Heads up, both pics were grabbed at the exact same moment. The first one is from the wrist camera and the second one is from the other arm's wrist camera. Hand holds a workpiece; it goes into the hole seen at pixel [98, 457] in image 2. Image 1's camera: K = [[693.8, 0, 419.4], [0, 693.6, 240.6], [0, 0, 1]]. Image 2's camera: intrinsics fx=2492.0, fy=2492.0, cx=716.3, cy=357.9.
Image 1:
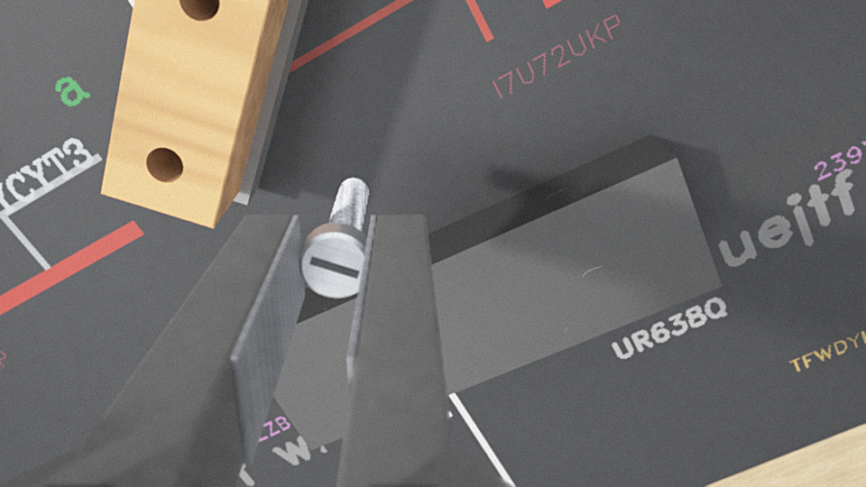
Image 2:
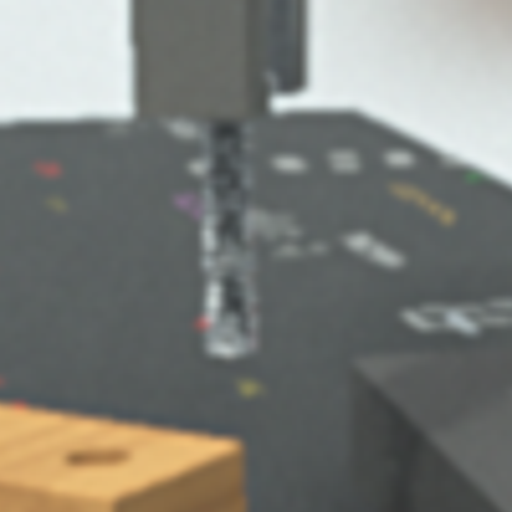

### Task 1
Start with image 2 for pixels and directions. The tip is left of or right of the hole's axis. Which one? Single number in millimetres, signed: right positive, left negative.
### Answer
16
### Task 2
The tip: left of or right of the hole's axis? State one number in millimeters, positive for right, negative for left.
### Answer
16
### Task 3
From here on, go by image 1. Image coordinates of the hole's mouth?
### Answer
[164, 165]
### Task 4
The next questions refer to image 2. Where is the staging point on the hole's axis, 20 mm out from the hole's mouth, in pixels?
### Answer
[91, 280]
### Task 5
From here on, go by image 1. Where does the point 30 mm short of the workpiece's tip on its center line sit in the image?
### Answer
[338, 254]
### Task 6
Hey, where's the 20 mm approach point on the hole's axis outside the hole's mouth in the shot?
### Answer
[126, 199]
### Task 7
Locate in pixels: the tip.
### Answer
[354, 191]
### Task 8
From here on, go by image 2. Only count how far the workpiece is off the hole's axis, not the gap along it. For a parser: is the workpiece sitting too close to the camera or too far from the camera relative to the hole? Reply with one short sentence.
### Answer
It is too far from the camera.
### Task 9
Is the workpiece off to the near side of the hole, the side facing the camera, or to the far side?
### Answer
far
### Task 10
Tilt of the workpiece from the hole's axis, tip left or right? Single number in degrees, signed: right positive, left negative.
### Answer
0
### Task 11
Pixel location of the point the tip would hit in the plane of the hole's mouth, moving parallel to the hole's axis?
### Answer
[232, 374]
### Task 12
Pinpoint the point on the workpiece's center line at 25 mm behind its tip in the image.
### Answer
[227, 152]
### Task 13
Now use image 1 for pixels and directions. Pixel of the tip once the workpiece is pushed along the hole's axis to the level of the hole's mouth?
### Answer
[355, 186]
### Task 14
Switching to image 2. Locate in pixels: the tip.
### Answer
[231, 350]
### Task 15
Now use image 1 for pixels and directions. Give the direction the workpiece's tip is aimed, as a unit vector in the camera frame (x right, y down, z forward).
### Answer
[0.00, -0.41, 0.91]
